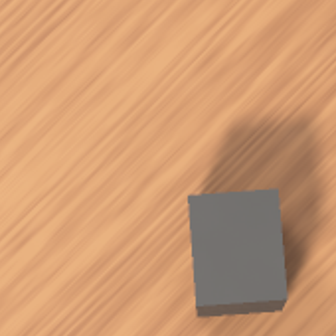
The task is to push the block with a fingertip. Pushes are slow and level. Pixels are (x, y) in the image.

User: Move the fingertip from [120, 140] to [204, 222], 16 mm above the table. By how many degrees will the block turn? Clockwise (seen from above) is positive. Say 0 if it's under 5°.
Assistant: 0
